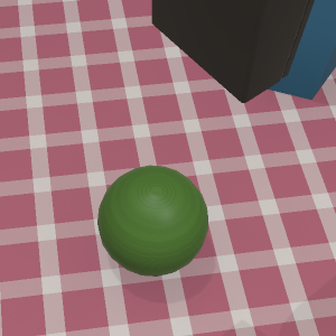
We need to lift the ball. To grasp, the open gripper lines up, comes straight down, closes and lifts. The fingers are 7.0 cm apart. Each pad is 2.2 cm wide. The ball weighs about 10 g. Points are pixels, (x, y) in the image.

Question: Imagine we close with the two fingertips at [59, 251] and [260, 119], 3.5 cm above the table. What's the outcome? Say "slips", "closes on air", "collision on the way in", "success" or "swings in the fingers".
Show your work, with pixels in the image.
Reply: Way in: clear.
Between the pads: nothing. They close 0.3 cm short of it.
Answer: closes on air
